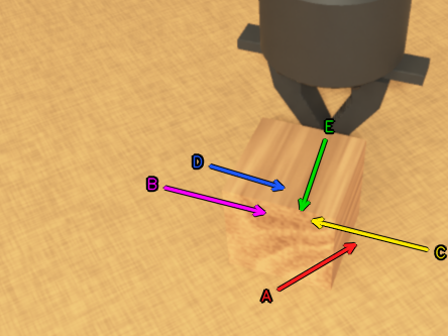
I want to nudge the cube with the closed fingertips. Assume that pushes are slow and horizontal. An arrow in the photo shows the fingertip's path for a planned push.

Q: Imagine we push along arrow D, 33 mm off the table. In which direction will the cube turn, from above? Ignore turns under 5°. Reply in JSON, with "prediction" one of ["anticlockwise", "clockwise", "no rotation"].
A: {"prediction": "no rotation"}
